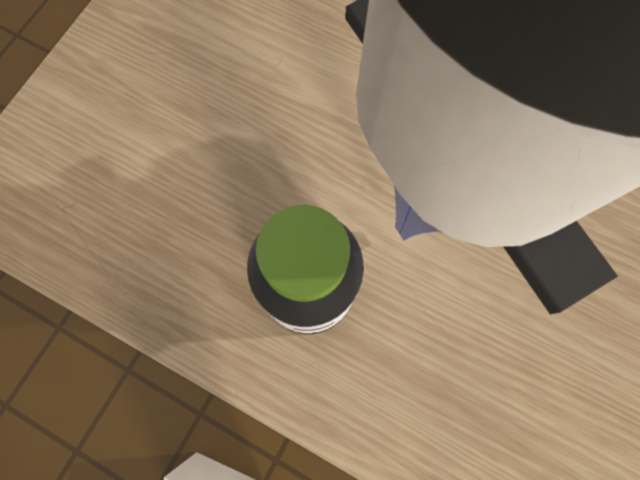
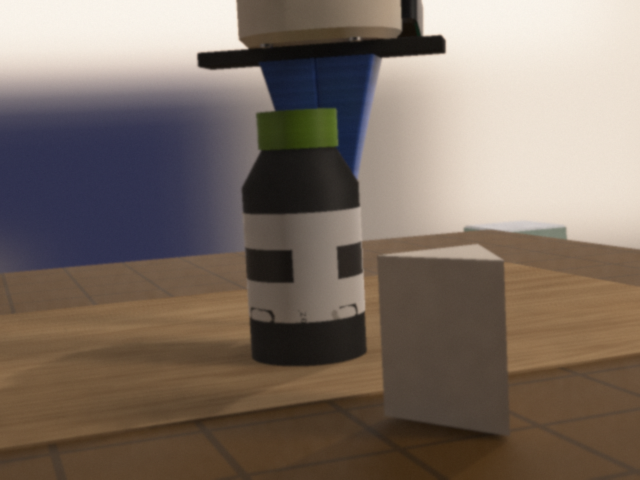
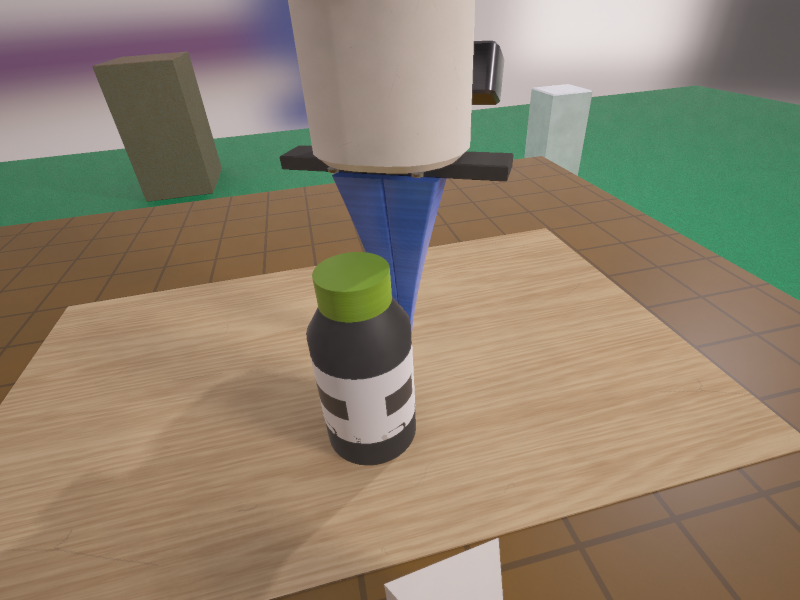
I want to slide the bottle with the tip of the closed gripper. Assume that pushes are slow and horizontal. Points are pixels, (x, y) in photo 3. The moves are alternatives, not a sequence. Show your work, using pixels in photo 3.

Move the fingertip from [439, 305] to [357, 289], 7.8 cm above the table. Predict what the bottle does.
Center of mass: [364, 367]
The push is 7.8 cm up, and the edge of the base is 2.1 cm past the center of mass.
Tipping takes table friction over about 0.3, and most tables have more.
Answer: It starts to tip over.

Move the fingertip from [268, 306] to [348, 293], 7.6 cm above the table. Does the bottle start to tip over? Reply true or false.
Center of mass: [364, 367]
The push is 7.6 cm up, and the edge of the base is 2.1 cm past the center of mass.
Tipping takes table friction over about 0.3, and most tables have more.
Answer: true
